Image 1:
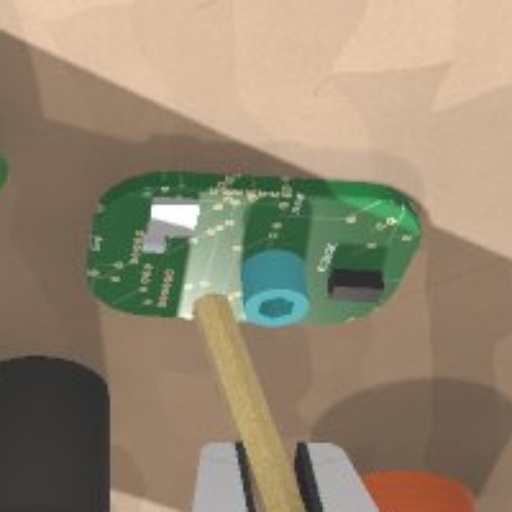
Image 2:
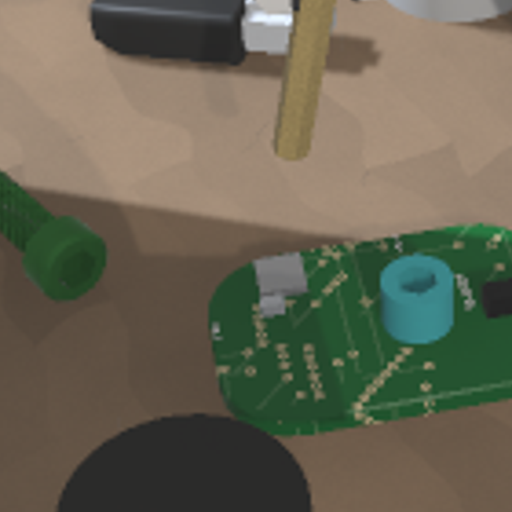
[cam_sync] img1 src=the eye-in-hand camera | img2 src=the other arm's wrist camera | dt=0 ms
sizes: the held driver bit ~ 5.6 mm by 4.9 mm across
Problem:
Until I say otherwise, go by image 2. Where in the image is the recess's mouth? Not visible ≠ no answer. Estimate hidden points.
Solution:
(416, 279)
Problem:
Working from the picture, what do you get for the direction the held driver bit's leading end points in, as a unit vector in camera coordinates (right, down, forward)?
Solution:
[-0.14, 0.77, 0.62]
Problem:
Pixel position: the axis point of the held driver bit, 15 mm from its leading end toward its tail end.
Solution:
(304, 64)
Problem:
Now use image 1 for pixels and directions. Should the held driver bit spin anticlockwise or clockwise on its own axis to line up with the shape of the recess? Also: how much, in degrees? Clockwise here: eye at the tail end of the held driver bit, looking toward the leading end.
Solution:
Hard to tell from this view: somewhere between 16 degrees clockwise and 13 degrees anticlockwise. A closer look or another angle would help.
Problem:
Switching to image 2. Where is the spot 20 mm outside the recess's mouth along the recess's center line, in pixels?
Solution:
(413, 171)
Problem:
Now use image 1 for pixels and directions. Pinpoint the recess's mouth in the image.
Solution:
(276, 308)
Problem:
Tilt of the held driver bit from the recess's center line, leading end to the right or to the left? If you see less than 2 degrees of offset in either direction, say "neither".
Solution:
left
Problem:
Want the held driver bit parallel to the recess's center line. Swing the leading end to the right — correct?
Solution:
yes
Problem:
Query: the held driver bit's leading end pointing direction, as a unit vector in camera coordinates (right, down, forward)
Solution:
[-0.21, -0.82, 0.54]
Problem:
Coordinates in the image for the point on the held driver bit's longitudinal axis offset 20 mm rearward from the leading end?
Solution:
(250, 418)
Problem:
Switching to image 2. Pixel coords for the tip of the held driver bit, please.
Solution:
(290, 152)
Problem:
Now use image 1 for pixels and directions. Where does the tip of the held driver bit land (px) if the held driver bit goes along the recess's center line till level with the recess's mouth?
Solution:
(205, 234)
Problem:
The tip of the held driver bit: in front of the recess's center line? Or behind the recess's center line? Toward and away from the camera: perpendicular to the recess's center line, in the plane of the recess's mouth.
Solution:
in front
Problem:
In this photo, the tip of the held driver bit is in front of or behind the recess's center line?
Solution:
in front
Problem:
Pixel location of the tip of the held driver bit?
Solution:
(208, 302)
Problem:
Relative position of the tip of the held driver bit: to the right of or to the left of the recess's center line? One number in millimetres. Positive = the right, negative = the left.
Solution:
-10.0
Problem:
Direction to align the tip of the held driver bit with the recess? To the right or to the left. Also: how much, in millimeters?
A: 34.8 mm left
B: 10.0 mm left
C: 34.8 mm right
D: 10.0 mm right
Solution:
D
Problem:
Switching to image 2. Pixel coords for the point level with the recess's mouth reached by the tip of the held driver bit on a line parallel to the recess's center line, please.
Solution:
(297, 216)
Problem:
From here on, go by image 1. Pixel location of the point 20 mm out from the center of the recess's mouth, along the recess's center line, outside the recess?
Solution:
(285, 414)
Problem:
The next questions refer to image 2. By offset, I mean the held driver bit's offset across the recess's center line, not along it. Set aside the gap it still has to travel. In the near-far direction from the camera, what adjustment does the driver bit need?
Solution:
Move it nearer the camera.
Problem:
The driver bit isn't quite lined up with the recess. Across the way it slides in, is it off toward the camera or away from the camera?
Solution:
away
